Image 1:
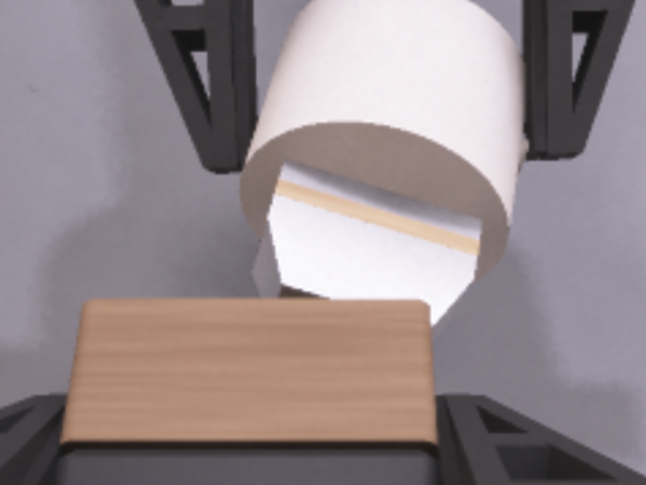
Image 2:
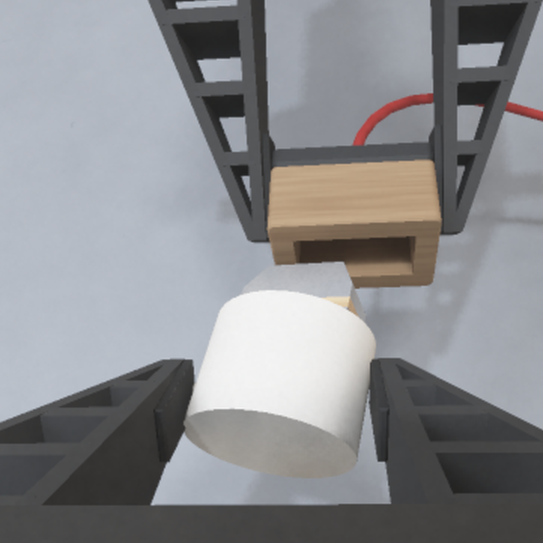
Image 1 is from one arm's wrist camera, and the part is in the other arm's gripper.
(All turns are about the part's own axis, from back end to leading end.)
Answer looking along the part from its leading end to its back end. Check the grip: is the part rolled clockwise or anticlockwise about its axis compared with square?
clockwise
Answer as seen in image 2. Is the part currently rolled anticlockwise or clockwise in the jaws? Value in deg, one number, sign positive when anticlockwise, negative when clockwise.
17
